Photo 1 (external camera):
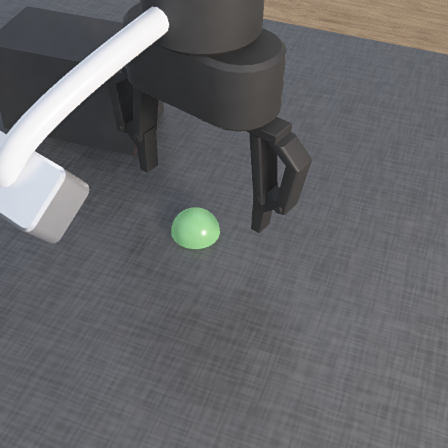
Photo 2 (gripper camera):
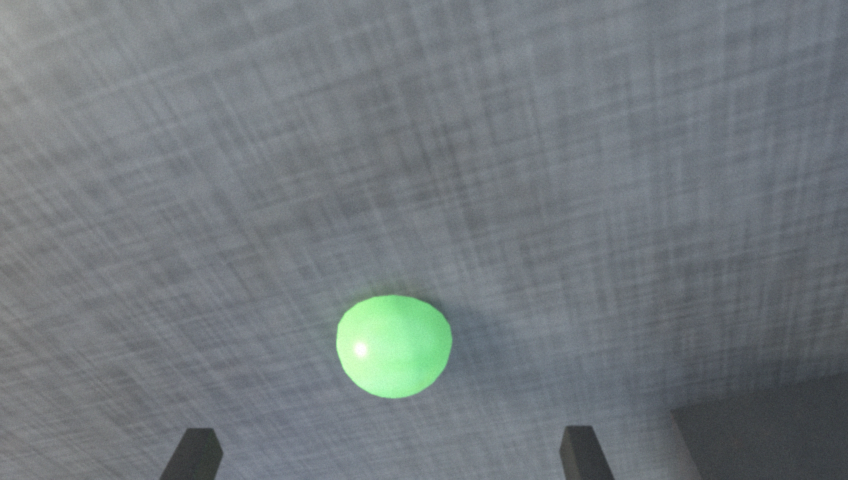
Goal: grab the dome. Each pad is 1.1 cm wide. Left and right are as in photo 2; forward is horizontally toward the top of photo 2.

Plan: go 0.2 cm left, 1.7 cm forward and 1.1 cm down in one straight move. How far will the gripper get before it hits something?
All the way
